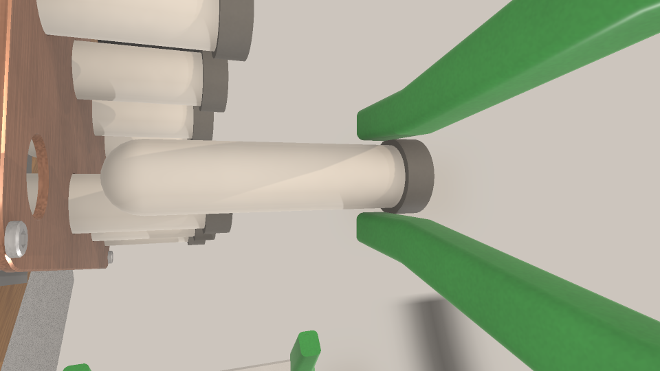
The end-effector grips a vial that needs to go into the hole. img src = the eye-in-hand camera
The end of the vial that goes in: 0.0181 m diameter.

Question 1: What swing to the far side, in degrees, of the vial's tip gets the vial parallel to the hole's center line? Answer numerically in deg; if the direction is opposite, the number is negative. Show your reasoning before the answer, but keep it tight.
If it were straight, the vial would be seen about 84° from end-on
It's seen about 84° from end-on
Its rear end leans 84 - 84 = 0°
So: 0
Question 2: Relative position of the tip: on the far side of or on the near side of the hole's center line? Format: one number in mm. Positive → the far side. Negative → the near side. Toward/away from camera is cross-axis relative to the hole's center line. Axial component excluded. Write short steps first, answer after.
Tip at (101, 177), hole at (38, 177)
Gap along the axis ≈ 11.6 mm
Pushed straight in, it lands at (41, 177)
Its miss has a component of 2.8 px to the far side
Scale that way ≈ 1.16 px/mm
Offset = 2.8 / 1.16 = 2.4 mm
So: 2.4
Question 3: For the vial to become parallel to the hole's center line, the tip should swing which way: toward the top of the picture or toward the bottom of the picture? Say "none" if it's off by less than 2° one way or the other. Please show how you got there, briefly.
Tip at (101, 177)
50 mm back along its center line: (309, 176)
If it were straight, that would be at (309, 177)
The difference has a component of 0.6 px toward the top of the picture
At about 3.71 px/mm, that's 0.6 / 3.71 = 0.2 mm
Its rear end leans asin(0.2 / 50) = 0° that way
So: none
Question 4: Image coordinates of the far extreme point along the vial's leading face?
(102, 177)
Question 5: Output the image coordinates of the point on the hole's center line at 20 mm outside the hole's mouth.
(141, 177)
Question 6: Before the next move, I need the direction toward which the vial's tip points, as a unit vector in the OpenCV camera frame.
[-0.93, 0.01, -0.36]
